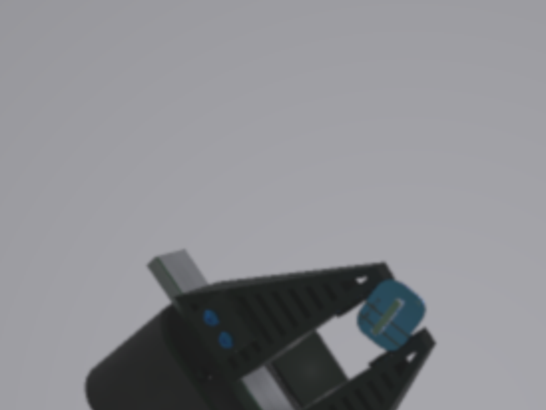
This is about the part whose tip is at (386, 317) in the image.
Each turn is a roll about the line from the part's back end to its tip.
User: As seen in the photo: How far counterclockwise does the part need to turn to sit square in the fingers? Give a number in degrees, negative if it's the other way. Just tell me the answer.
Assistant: -19
